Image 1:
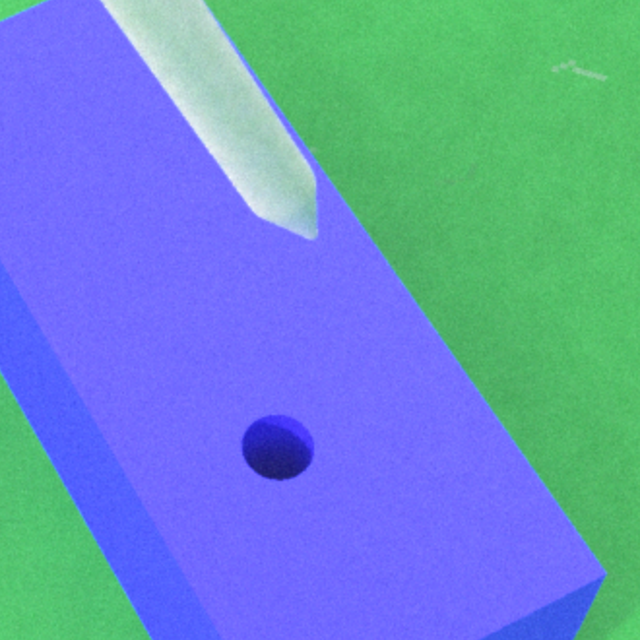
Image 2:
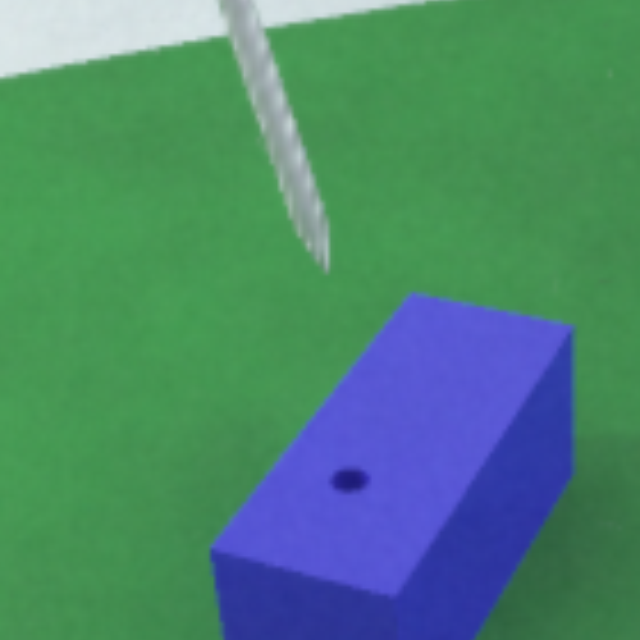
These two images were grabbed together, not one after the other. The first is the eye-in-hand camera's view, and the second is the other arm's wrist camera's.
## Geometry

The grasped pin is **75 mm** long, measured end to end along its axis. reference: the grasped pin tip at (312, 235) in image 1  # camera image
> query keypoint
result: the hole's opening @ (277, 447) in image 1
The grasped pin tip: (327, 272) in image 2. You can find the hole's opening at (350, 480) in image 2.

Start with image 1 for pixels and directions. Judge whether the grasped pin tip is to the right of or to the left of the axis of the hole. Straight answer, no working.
right
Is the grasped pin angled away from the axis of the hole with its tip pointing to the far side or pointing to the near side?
far side
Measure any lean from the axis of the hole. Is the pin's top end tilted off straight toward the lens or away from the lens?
Toward the lens, 5 degrees.
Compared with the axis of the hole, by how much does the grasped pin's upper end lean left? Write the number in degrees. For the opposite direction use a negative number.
20
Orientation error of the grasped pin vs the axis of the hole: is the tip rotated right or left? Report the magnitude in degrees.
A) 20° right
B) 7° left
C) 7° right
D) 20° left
A
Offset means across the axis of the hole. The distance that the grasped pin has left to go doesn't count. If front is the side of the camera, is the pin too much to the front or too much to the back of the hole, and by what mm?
Too much to the front, 1.1 mm.
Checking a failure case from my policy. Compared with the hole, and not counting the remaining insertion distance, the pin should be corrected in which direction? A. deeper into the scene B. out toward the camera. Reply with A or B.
A
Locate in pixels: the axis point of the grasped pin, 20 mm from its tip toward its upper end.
(222, 103)
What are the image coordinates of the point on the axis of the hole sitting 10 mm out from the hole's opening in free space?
(283, 399)
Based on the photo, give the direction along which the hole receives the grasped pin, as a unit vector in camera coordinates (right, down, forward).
[0.11, 0.50, 0.86]
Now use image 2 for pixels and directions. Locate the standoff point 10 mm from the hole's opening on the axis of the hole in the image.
(345, 430)
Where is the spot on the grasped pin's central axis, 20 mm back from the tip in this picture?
(285, 147)
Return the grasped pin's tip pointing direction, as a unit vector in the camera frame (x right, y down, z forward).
[0.31, 0.86, 0.40]
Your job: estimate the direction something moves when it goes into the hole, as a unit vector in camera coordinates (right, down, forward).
[0.09, 0.75, 0.66]
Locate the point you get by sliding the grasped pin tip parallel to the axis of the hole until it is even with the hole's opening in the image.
(346, 485)
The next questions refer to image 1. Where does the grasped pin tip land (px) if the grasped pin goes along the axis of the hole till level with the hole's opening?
(286, 459)
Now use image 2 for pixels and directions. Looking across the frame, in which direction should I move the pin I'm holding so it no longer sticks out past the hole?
To the right.
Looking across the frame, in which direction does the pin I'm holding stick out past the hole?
To the left.
